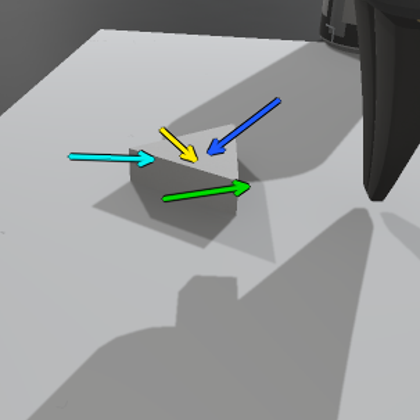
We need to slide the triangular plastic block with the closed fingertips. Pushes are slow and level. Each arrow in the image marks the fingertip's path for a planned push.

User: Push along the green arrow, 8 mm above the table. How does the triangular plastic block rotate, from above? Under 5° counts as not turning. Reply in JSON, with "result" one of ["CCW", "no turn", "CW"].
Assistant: {"result": "CCW"}
